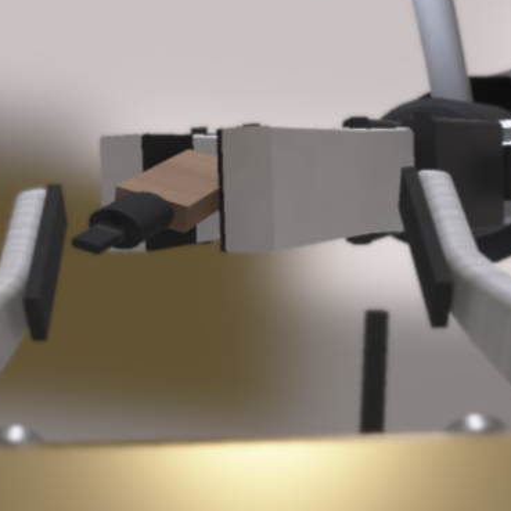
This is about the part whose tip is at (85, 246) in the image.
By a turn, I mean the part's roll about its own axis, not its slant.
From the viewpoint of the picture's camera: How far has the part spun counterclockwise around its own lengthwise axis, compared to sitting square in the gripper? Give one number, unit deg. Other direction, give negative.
-17

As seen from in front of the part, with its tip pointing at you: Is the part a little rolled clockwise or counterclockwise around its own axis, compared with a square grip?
clockwise

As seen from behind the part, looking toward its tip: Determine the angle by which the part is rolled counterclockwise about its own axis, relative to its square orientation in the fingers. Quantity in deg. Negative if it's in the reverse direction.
17
